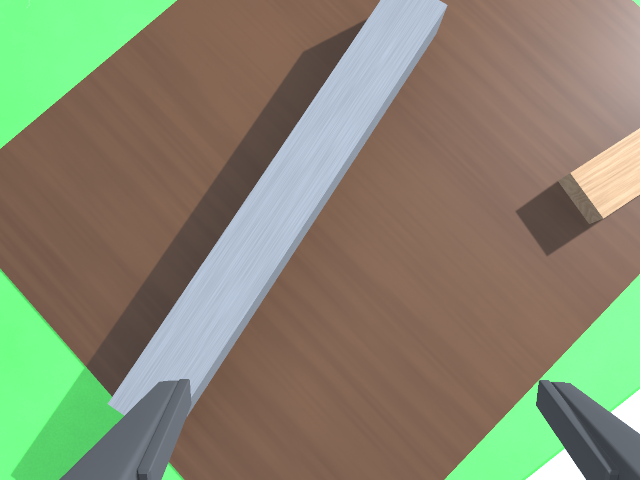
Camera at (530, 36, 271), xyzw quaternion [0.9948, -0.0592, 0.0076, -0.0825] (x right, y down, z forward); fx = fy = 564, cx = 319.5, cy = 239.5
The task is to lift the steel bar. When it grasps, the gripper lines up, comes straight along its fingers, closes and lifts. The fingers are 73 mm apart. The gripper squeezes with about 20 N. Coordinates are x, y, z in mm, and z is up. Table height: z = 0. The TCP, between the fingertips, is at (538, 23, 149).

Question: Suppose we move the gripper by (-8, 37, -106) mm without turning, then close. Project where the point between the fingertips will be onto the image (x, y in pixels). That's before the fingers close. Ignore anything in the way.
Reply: (311, 275)

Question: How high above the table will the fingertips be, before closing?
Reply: 43 mm

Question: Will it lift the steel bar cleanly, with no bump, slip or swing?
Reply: No
